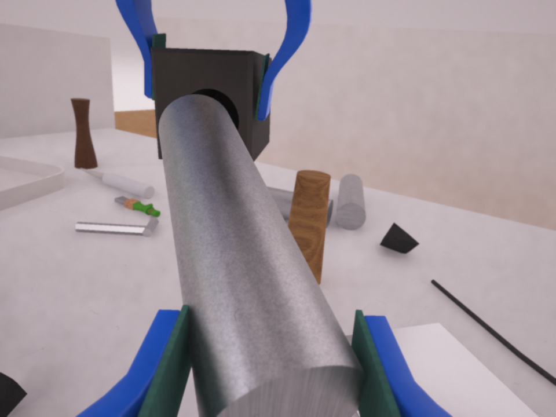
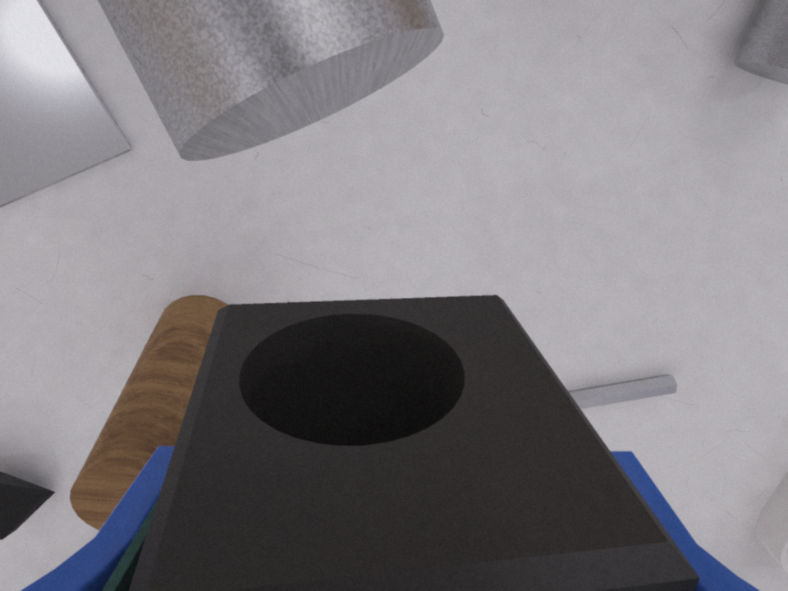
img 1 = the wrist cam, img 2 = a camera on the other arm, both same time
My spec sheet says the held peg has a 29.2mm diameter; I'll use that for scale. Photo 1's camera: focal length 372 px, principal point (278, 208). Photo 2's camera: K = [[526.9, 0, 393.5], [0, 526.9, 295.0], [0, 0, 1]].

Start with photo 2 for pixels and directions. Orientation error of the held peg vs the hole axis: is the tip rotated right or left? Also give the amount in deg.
25 deg right

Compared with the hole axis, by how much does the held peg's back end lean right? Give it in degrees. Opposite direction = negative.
-25

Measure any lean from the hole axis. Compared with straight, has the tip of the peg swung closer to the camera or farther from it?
closer

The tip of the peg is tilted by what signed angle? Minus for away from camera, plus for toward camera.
+16°

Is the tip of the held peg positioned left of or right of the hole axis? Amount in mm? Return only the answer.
4.1 mm left

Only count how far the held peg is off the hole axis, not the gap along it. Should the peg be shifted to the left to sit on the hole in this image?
No
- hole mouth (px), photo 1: (209, 120)
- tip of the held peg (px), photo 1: (196, 129)
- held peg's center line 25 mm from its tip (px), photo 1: (205, 159)
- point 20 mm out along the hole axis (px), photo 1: (196, 125)
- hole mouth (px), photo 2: (353, 367)
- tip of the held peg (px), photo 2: (314, 101)
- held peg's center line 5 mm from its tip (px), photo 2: (292, 53)
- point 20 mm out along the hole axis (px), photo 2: (353, 224)
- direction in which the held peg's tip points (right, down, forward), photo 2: [0.41, 0.89, 0.21]
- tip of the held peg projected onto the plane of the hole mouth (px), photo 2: (322, 368)
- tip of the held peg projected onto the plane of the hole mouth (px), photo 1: (217, 120)

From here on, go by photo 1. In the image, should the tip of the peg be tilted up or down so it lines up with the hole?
down

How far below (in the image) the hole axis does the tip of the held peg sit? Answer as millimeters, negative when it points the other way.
1.7

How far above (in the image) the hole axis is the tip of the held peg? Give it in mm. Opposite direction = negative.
-1.7
